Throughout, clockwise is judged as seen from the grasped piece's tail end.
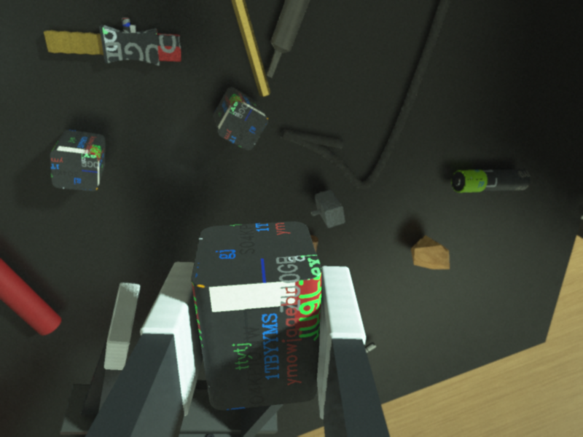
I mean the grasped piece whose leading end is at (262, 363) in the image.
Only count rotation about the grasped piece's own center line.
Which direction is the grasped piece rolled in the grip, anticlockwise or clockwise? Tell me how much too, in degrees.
6.4° anticlockwise

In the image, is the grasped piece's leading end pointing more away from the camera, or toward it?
away
